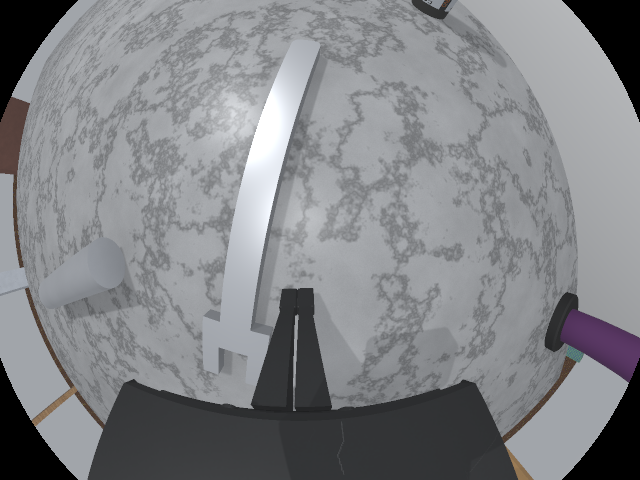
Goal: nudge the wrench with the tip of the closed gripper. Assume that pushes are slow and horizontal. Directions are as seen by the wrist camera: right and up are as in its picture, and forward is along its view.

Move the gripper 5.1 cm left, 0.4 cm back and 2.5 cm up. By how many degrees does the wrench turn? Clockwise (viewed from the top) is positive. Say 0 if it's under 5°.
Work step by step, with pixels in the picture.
The push goes from (297, 292) to (215, 250).
In the picture, it goes mostly left.
The center of mass is at (252, 222).
The push's line passes below the center of mass.
Pushing left, below the center of mass, turns it clockwise.
Answer: 17

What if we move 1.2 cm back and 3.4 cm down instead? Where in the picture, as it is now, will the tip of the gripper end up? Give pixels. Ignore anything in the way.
(297, 351)

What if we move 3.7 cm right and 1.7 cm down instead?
(358, 318)

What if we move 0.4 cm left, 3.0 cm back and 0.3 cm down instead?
(284, 314)
